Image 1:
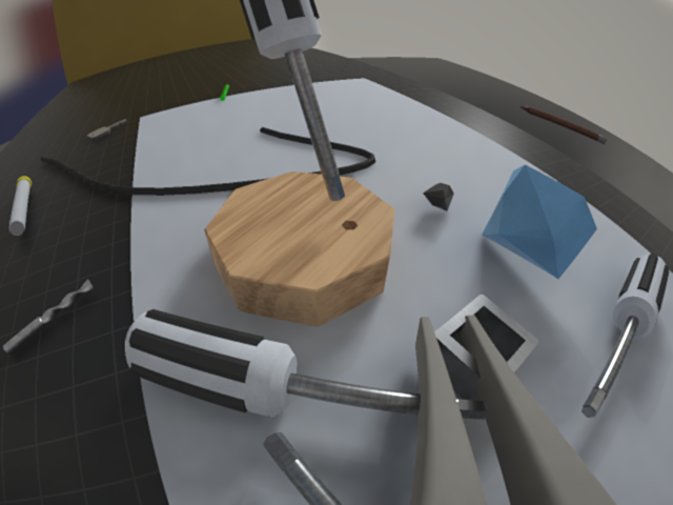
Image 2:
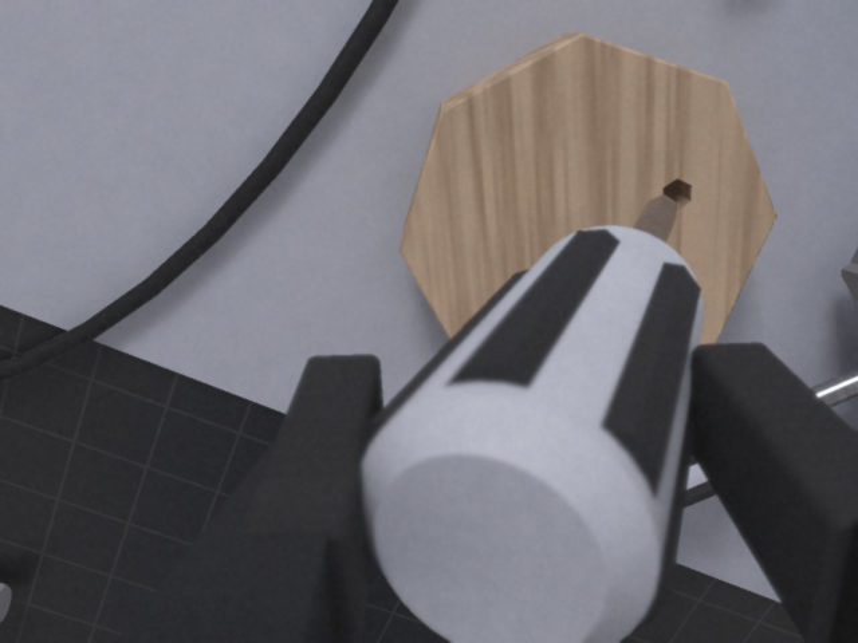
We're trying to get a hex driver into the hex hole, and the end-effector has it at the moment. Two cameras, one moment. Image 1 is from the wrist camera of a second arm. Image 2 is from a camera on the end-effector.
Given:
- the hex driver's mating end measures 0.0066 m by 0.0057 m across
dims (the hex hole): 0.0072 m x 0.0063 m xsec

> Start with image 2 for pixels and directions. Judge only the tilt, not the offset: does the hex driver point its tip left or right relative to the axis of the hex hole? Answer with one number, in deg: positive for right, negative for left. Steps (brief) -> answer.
Tip at x=662, y=209
50 mm back along its center line: x=626, y=280
If it were straight, that would be at x=760, y=286
The difference has a component of 126.0 px left
At about 6.84 px/mm, that's 126.0 / 6.84 = 18.4 mm
Its tail end leans asin(18.4 / 50) = 22° that way, so its tip points right
Answer: 22

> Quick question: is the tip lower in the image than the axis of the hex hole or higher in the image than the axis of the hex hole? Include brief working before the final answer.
Tip at x=662, y=209, hex hole at x=676, y=194
Gap along the axis ≈ 11.0 mm
Pushed straight in, it lands at x=648, y=198
Its miss has a component of 3.6 px down in the image
Scale that way ≈ 4.52 px/mm
Offset = 3.6 / 4.52 = 0.8 mm
Answer: Lower

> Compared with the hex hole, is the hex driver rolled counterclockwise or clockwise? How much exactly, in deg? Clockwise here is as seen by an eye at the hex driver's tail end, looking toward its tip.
Clockwise, 3 deg

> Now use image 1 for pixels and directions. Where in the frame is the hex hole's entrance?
x=349, y=225

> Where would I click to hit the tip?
x=337, y=198

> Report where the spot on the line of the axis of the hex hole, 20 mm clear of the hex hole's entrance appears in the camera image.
x=352, y=183

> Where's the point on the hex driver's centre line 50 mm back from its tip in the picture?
x=301, y=78

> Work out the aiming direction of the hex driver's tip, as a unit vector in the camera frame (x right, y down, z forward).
[0.27, 0.85, 0.46]

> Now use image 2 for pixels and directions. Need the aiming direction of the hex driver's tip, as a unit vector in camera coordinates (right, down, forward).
[0.38, -0.34, 0.86]

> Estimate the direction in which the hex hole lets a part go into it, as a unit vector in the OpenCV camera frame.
[0.01, -0.36, 0.93]

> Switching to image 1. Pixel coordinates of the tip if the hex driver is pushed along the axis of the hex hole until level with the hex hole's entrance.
x=337, y=220

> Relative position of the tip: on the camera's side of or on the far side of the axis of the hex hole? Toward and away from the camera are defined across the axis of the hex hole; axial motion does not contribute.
Far side

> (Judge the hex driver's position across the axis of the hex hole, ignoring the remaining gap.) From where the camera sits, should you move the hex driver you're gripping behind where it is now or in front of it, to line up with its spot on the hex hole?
In front
